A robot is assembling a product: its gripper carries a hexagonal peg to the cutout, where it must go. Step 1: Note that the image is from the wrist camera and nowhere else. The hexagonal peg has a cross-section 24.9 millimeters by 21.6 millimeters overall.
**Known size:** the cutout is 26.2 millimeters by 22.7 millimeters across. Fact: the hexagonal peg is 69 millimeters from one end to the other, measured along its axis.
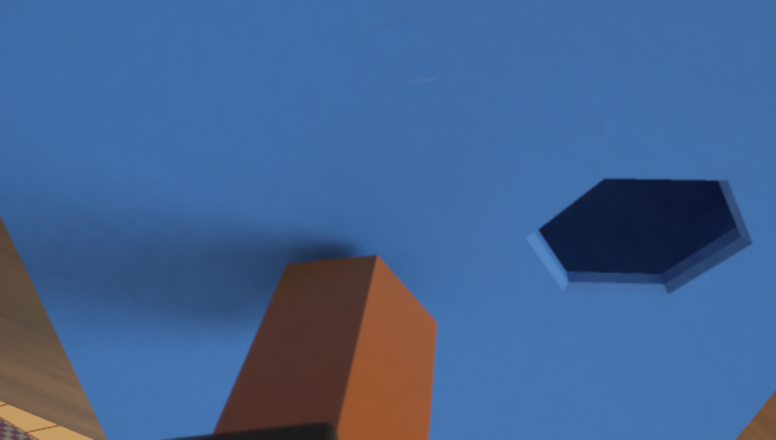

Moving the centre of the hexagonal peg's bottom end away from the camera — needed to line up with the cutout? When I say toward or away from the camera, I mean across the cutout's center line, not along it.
No
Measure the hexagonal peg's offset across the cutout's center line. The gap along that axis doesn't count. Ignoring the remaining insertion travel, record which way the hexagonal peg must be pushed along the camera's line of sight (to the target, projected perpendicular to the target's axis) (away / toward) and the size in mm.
Toward, 5.5 mm
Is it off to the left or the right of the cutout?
left
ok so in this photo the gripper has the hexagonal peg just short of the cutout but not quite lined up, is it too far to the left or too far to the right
too far to the left
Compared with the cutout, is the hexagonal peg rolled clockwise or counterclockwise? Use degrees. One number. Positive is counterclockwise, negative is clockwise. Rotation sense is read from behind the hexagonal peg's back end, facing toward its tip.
13
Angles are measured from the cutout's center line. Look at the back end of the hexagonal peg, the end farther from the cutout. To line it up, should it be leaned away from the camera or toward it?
Away
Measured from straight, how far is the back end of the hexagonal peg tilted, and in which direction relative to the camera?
29°, toward the camera
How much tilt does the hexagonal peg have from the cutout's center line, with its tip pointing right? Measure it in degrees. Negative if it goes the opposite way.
2
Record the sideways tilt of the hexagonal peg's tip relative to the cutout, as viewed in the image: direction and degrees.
Right, 2°
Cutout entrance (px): [638, 240]
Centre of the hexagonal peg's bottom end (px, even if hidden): [347, 325]
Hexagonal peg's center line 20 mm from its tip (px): [324, 414]
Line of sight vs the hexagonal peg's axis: 32°
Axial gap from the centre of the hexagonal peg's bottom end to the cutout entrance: 6.2 mm
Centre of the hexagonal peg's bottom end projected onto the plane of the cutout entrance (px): [347, 287]
